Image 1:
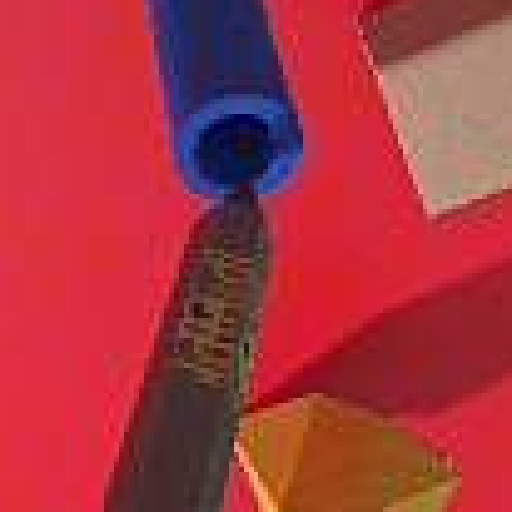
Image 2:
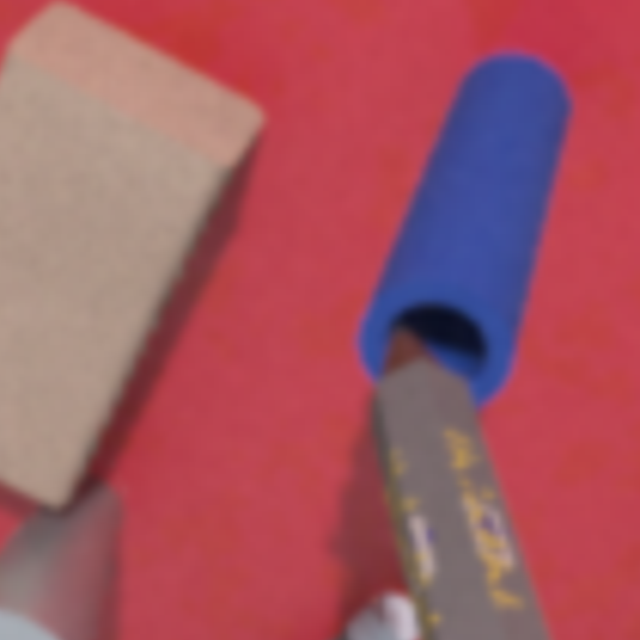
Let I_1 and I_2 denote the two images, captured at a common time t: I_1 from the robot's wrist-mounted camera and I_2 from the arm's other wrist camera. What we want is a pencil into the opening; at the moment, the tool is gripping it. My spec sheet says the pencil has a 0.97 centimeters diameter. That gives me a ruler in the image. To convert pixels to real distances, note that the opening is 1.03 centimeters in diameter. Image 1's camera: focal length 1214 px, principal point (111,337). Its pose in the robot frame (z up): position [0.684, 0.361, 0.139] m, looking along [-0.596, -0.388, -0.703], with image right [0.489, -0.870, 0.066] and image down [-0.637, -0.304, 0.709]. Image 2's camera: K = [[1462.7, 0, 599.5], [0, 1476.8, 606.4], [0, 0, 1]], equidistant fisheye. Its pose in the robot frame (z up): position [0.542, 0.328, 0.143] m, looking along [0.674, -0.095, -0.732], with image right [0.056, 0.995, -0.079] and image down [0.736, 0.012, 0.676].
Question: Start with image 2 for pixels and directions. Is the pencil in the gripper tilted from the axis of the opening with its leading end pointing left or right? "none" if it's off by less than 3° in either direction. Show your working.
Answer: Leading end at (398,328)
30 mm back along its center line: (449,518)
If it were straight, that would be at (330,524)
The difference has a component of 111.5 px right
At about 12.16 px/mm, that's 111.5 / 12.16 = 9.2 mm
Its rear end leans asin(9.2 / 30) = 18° that way, so its leading end points left
Final answer: left
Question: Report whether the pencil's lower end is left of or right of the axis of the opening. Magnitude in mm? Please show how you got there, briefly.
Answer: Leading end at (398,328), opening at (435,350)
Gap along the axis ≈ 0.7 mm
Pushed straight in, it lands at (399,324)
Its miss has a component of 42.0 px left
Scale that way ≈ 10.09 px/mm
Offset = 42.0 / 10.09 = 4.2 mm
Final answer: left, 4.2 mm
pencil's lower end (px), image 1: (247,182)
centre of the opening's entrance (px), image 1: (237,151)
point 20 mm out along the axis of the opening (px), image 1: (263,262)
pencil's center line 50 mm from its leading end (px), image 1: (180,439)
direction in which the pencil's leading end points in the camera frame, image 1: [0.21, -0.56, 0.80]
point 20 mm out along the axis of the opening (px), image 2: (397,473)
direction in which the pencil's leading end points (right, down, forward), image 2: [-0.25, -0.66, 0.71]
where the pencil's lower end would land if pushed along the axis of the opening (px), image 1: (246,179)
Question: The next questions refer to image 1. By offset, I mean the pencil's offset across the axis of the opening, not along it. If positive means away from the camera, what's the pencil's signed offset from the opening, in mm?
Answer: +4.4 mm
